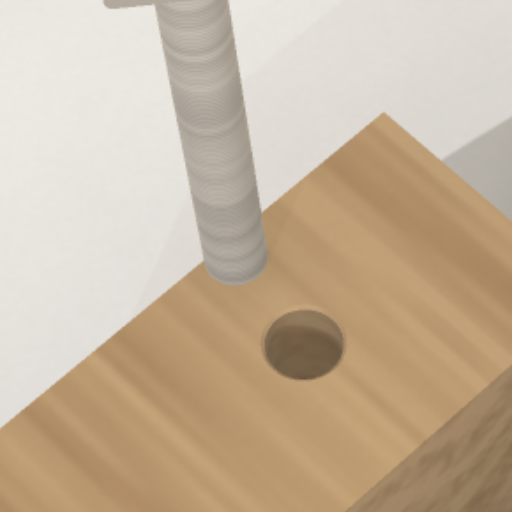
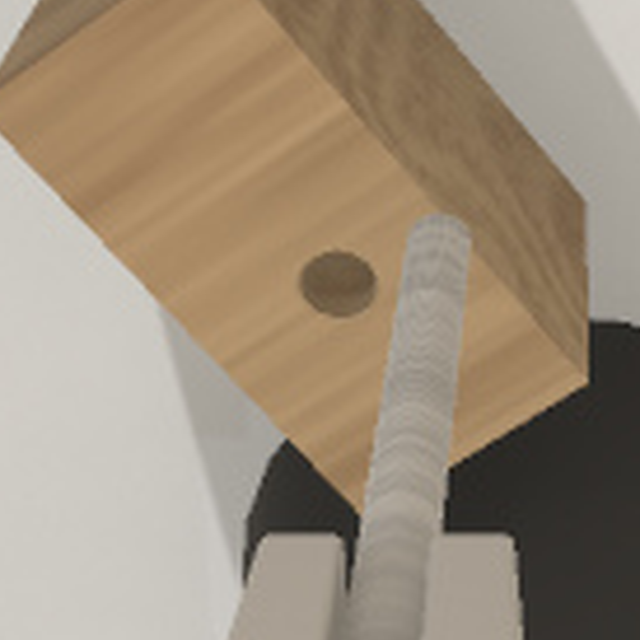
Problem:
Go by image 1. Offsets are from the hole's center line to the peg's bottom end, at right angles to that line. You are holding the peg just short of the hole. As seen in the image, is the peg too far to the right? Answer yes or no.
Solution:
No

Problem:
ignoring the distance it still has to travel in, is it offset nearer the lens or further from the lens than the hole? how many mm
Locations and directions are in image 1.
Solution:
further from the lens, 8 mm

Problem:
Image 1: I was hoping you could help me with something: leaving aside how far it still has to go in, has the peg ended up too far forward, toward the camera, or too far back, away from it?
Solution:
back

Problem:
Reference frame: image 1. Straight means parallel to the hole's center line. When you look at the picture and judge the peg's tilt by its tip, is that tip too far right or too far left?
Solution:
The tip is too far right.

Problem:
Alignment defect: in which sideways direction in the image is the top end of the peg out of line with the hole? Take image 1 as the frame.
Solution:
Left
